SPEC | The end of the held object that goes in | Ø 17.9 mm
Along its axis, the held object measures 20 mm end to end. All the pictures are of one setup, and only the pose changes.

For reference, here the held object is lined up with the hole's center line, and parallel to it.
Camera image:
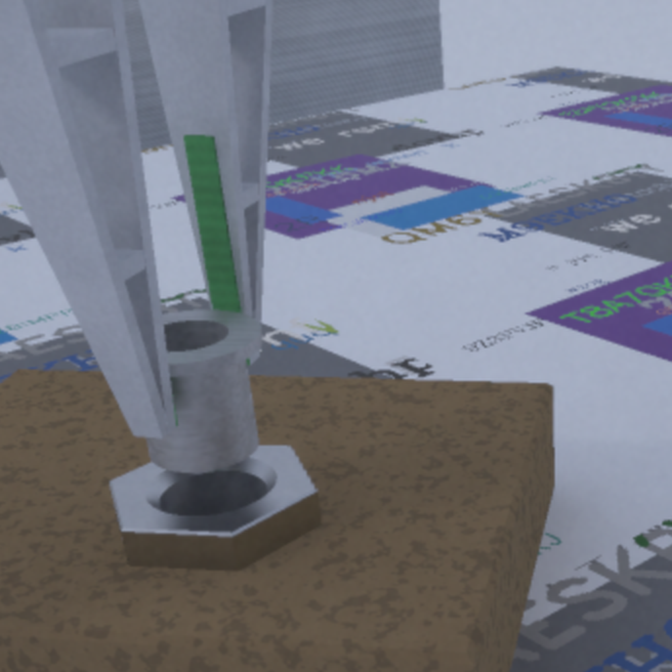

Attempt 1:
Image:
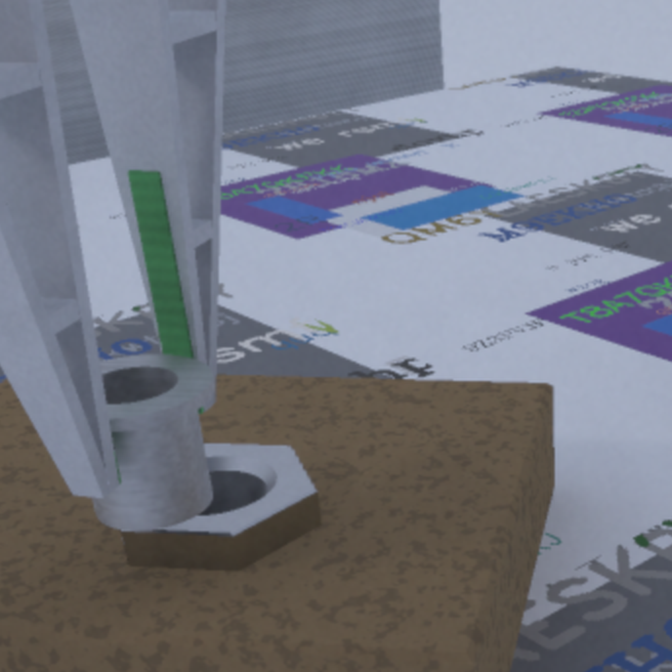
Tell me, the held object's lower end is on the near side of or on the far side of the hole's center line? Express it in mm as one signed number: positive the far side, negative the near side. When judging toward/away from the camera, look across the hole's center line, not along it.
-14.0
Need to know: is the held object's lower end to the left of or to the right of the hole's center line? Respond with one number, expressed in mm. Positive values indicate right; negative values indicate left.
-9.3
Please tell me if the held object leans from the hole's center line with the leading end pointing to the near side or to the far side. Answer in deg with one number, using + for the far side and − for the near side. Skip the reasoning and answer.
0
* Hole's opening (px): (211, 484)
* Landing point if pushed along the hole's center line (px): (161, 532)
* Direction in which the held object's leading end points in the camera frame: [0.04, 0.85, 0.53]

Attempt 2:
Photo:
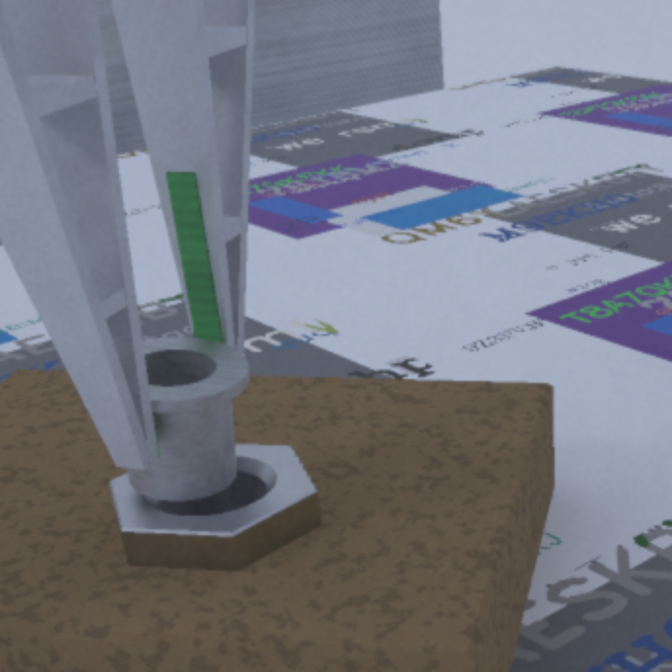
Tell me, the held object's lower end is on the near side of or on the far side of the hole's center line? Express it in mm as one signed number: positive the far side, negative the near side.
2.8
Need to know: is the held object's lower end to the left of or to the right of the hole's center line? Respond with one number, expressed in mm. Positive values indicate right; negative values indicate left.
-4.3
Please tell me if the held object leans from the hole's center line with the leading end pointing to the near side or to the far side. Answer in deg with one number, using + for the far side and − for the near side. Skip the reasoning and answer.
4
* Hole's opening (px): (211, 484)
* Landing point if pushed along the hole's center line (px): (184, 481)
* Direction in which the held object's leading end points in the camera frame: [-0.06, 0.82, 0.56]

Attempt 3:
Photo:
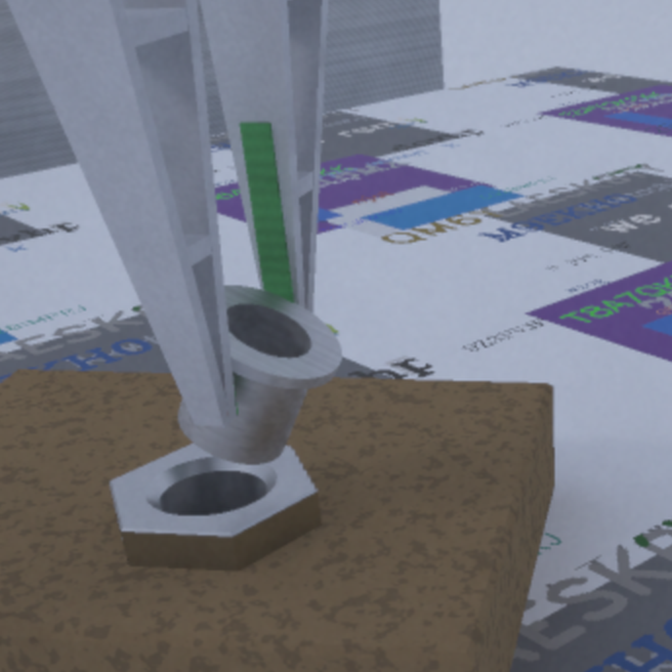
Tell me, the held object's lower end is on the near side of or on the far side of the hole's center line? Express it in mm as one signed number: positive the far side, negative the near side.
-2.3
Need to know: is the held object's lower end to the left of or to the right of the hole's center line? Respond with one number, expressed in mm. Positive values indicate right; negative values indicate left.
4.9
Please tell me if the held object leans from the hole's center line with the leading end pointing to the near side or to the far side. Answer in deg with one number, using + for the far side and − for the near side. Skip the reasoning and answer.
14
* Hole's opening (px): (211, 484)
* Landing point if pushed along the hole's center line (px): (241, 486)
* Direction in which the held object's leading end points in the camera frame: [-0.41, 0.71, 0.58]

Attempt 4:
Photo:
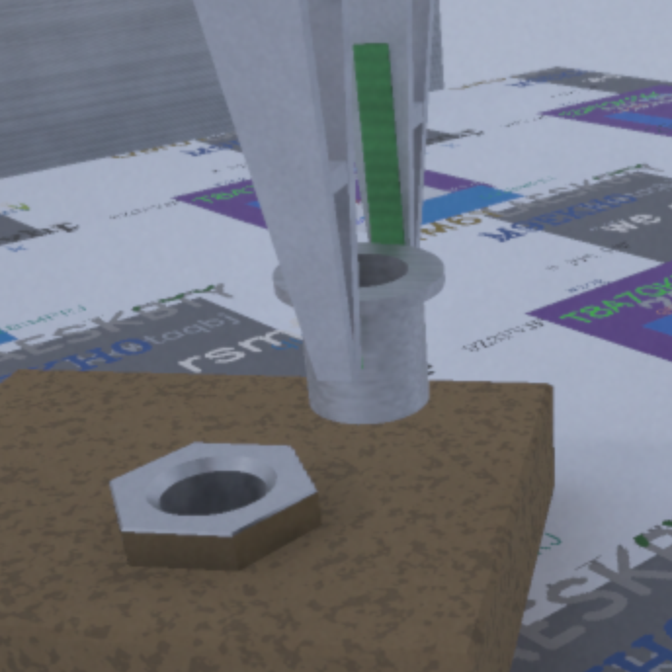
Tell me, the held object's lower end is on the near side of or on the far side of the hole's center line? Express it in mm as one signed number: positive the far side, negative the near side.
-19.9
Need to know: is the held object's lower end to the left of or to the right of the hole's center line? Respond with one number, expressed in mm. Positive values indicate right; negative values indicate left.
26.5
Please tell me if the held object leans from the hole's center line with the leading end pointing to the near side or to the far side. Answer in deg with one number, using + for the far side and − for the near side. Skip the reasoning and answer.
2
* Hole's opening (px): (211, 484)
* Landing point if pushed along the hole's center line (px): (381, 519)
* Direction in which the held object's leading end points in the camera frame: [0.02, 0.83, 0.56]

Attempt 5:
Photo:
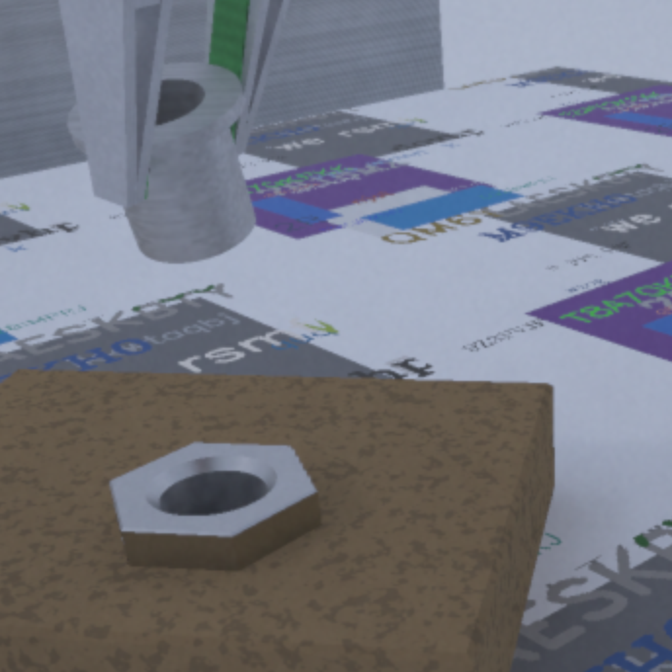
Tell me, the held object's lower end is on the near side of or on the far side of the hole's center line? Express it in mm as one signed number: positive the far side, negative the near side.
-2.9
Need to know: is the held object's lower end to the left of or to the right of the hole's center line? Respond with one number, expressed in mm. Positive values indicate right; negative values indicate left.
4.6
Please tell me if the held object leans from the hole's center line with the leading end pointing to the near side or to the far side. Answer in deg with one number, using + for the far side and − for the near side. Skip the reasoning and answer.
14
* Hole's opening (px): (211, 484)
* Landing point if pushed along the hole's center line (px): (240, 487)
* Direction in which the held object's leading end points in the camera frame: [0.11, 0.67, 0.73]

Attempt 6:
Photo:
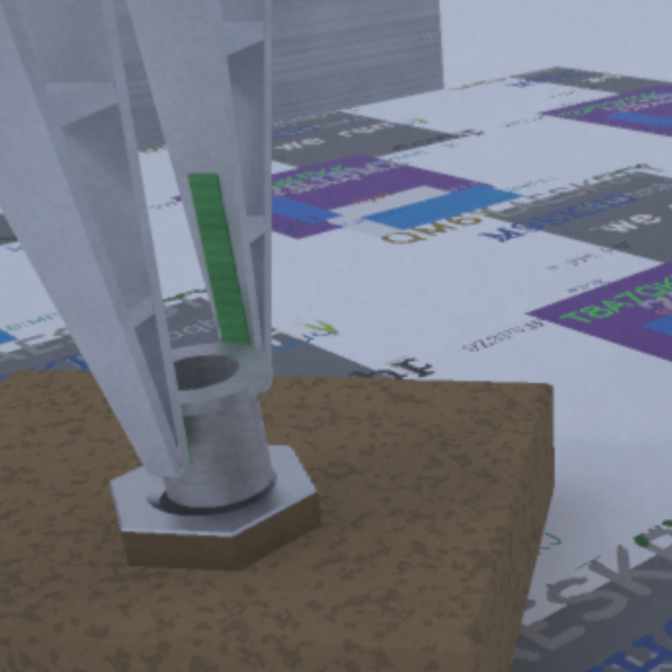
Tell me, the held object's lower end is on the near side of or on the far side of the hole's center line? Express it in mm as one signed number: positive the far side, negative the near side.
-1.6
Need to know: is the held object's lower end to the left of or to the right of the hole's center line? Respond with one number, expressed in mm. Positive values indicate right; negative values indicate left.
1.5
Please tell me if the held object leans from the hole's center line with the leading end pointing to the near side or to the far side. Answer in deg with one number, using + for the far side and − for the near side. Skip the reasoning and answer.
0
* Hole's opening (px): (211, 484)
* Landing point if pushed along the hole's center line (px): (221, 487)
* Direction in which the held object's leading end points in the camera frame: [0.07, 0.84, 0.54]

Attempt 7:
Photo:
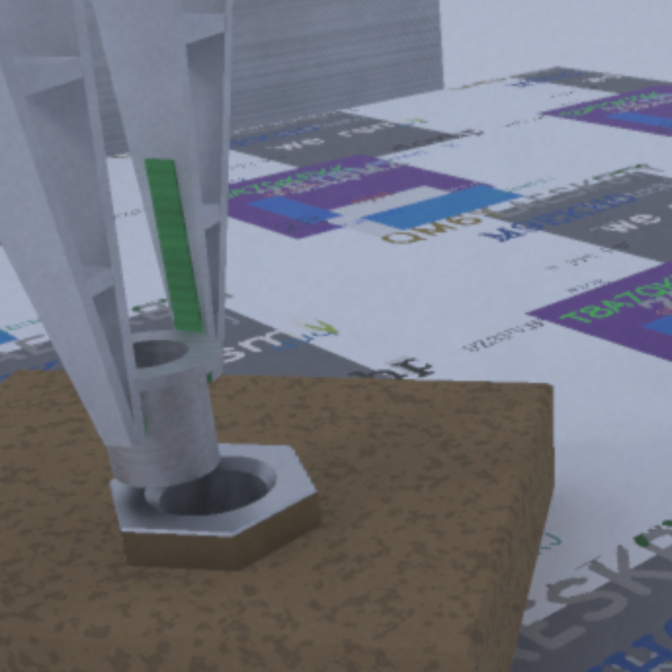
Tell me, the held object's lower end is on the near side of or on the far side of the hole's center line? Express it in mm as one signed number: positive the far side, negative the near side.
4.3
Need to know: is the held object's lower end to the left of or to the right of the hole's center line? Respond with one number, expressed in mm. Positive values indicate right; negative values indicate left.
-6.6
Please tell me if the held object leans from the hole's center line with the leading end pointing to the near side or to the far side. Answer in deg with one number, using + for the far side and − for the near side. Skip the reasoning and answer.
-2
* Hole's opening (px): (211, 484)
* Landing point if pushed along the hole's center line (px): (170, 480)
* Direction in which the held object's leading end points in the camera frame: [0.05, 0.87, 0.49]
